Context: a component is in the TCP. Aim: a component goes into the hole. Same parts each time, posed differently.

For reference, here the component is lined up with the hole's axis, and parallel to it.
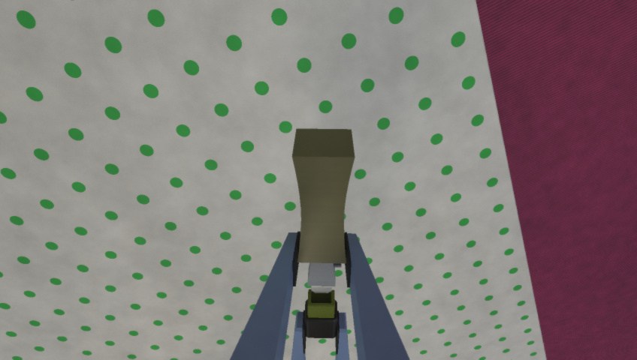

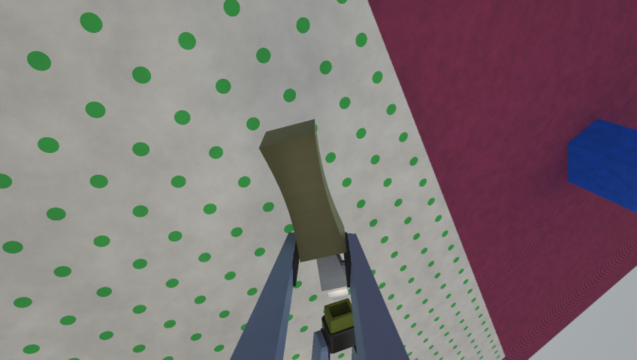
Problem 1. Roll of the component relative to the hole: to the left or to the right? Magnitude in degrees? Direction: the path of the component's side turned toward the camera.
left, 17°

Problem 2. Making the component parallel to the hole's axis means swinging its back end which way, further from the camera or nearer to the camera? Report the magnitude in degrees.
nearer, 9°

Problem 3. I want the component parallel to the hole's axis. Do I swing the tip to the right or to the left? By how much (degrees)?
left, 13°

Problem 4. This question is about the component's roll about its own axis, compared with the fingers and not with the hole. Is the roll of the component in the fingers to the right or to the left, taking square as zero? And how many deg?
right, 2°

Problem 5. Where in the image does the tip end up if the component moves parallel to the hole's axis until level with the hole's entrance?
(339, 311)

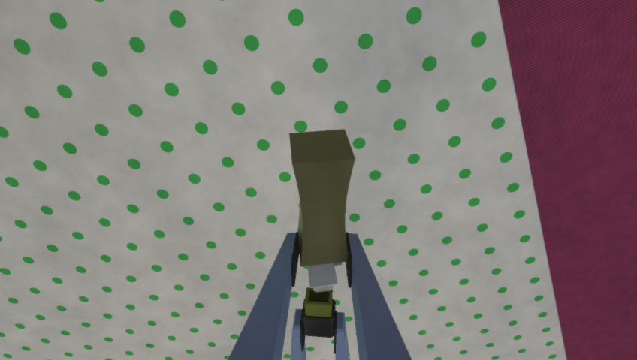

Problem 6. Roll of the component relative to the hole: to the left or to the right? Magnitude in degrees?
right, 12°

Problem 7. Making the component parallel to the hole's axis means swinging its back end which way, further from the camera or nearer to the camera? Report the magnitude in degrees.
further, 2°

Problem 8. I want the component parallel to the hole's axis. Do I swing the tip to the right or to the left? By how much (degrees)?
0°

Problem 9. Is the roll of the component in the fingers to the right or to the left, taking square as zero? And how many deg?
right, 8°

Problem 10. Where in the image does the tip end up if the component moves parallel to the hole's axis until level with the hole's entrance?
(322, 295)

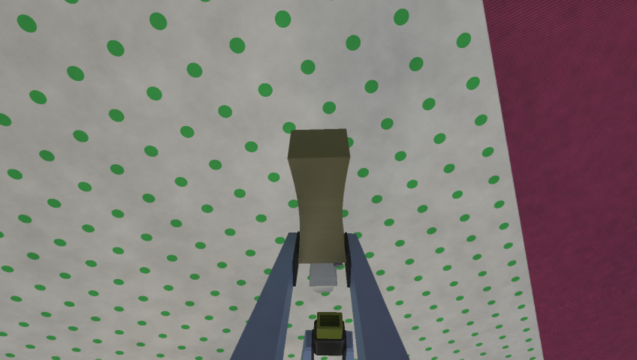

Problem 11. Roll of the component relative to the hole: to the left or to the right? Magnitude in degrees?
right, 1°

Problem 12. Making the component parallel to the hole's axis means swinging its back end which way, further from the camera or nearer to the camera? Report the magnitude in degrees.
nearer, 3°

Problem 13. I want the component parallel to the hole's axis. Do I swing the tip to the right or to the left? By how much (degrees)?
left, 2°

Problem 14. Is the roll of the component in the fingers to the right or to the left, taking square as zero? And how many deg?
right, 1°

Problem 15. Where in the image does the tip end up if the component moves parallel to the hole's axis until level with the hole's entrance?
(322, 313)

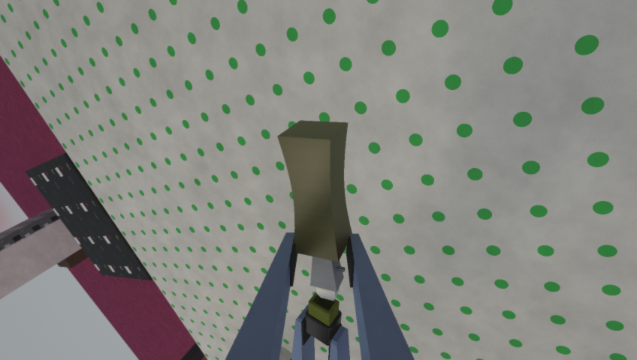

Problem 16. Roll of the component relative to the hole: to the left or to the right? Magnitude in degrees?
right, 12°

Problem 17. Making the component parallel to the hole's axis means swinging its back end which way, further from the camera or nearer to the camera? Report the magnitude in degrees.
nearer, 10°

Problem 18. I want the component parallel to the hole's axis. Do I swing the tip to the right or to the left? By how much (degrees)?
left, 5°

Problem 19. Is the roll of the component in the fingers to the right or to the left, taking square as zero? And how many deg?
left, 21°

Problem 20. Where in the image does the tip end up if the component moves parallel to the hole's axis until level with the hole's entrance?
(327, 313)

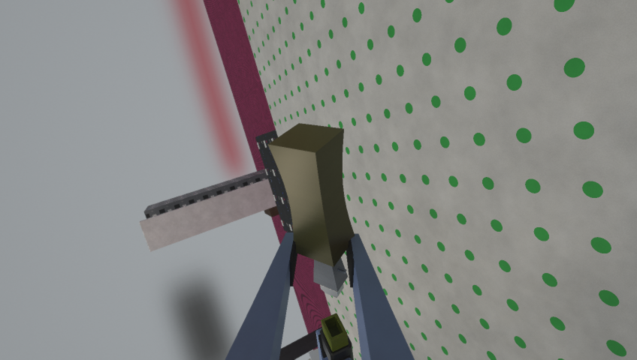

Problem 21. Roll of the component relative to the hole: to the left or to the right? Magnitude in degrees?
right, 35°

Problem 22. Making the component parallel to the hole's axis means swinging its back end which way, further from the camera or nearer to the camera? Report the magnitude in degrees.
nearer, 3°

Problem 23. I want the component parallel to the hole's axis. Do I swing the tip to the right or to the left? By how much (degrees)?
left, 1°

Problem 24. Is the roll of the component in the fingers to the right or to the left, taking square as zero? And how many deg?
left, 32°

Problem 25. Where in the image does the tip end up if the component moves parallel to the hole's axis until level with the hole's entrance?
(338, 324)

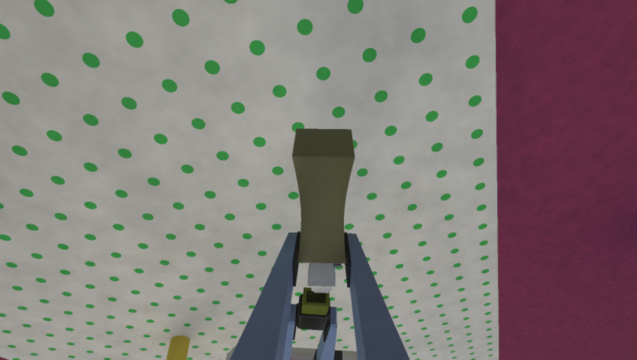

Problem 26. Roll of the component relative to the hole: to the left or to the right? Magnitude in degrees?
0°

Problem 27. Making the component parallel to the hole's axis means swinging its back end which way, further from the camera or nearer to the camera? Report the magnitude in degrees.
nearer, 8°

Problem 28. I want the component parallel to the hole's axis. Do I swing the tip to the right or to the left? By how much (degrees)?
left, 7°

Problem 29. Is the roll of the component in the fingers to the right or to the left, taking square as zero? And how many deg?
0°

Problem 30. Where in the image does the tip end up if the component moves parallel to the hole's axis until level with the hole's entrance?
(319, 299)

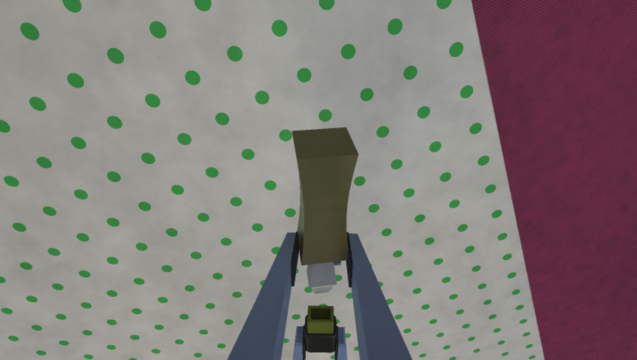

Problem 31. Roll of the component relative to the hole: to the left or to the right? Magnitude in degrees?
right, 10°

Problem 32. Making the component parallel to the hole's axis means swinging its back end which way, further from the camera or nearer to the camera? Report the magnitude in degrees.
0°

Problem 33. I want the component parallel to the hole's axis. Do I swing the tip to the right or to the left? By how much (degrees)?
0°

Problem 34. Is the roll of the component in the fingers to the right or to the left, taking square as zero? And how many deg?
right, 10°

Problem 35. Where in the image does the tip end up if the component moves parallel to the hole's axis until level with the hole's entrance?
(320, 309)
